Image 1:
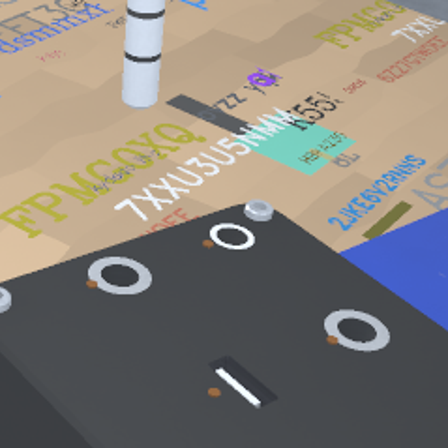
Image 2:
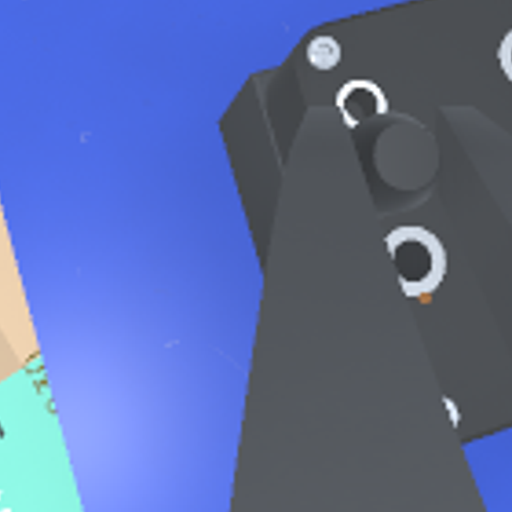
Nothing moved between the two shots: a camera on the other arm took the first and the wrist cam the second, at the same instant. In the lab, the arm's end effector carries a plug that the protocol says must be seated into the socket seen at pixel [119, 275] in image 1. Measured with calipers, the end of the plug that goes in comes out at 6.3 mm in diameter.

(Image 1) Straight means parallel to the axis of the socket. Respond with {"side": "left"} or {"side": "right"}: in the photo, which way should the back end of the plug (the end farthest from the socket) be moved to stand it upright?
{"side": "right"}
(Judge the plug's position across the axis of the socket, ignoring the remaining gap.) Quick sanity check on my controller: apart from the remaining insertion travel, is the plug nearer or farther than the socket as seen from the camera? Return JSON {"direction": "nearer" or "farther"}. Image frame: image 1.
{"direction": "farther"}
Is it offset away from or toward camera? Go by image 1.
Away
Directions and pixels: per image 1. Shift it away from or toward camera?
Toward
